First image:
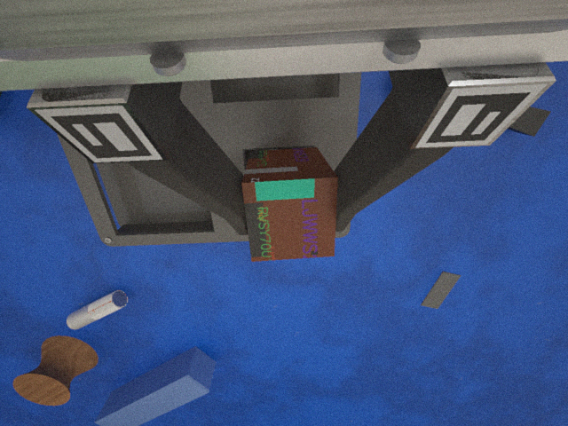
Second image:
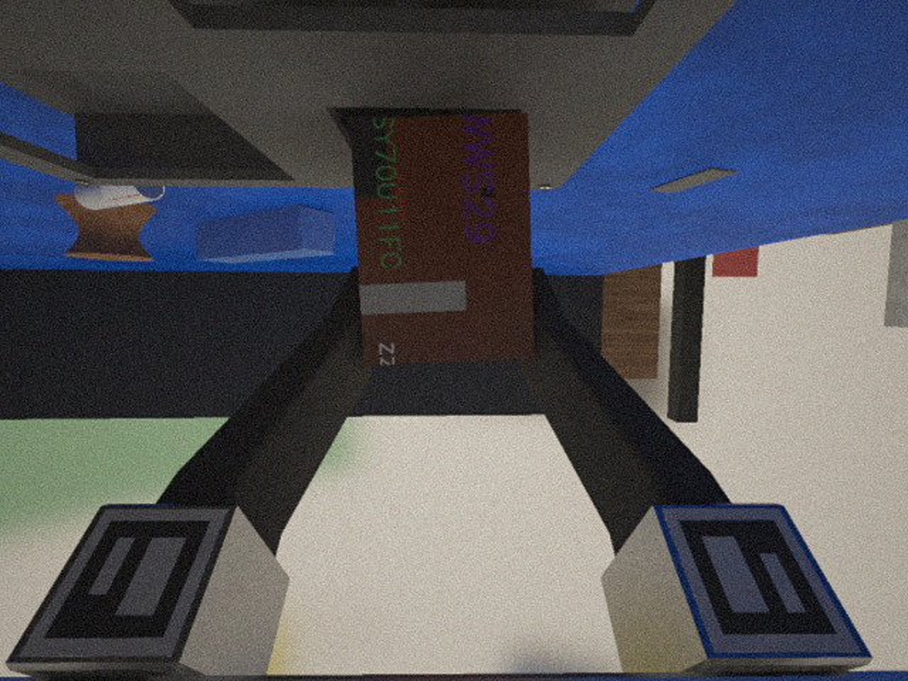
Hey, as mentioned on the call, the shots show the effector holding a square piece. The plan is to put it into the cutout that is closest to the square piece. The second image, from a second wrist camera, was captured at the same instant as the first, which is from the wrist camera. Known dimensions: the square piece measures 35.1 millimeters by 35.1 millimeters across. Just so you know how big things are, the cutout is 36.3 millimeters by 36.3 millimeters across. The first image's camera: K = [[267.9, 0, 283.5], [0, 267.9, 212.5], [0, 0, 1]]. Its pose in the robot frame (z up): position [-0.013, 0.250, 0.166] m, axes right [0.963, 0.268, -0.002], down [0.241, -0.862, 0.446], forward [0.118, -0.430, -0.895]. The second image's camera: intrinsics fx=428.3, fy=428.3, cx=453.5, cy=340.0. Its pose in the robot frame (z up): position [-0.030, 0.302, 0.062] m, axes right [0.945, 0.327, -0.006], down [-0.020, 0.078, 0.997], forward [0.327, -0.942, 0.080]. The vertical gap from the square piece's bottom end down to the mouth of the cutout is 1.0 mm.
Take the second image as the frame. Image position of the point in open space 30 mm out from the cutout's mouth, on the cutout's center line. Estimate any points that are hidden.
(428, 271)

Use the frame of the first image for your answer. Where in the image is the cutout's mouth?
(280, 181)

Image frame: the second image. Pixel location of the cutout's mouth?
(428, 145)

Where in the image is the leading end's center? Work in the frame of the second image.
(440, 148)

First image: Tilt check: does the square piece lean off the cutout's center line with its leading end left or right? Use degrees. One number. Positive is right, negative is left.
-3

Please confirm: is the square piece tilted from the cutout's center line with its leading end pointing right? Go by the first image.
No

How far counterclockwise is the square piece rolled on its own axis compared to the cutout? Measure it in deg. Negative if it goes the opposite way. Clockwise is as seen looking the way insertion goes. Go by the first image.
0

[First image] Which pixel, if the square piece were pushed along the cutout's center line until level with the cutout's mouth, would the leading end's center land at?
(285, 180)

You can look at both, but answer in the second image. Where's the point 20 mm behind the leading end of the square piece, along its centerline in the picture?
(444, 234)

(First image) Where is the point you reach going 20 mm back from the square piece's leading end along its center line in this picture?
(287, 194)

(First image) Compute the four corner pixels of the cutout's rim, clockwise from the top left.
(244, 150), (312, 147), (312, 209), (251, 211)

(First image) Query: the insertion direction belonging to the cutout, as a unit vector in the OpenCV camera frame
[0.00, -0.45, 0.90]

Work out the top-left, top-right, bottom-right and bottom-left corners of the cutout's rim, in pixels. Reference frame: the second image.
(331, 109), (516, 111), (495, 169), (366, 168)

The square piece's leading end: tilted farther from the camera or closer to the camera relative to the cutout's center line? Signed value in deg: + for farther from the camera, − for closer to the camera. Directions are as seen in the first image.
0

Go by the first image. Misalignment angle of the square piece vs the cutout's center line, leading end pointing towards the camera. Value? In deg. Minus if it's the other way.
0

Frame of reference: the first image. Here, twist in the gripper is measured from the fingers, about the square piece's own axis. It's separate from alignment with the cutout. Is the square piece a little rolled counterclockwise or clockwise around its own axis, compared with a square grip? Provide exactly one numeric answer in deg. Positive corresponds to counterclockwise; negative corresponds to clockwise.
0

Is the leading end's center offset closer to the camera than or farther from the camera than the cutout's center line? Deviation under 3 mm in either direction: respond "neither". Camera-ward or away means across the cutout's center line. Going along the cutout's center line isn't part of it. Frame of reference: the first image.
neither

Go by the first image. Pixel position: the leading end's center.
(285, 180)

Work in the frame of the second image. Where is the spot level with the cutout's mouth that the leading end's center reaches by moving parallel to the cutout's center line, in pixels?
(440, 144)

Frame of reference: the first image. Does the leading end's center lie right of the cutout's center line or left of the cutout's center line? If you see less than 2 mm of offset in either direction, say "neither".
Right

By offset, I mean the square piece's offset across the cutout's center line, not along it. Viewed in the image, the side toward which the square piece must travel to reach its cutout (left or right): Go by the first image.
Left
